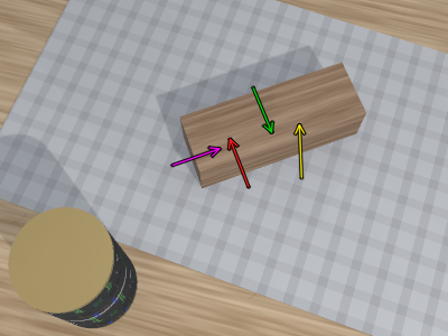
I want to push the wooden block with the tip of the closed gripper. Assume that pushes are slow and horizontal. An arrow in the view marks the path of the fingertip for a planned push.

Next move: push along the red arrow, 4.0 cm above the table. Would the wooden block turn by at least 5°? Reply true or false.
true
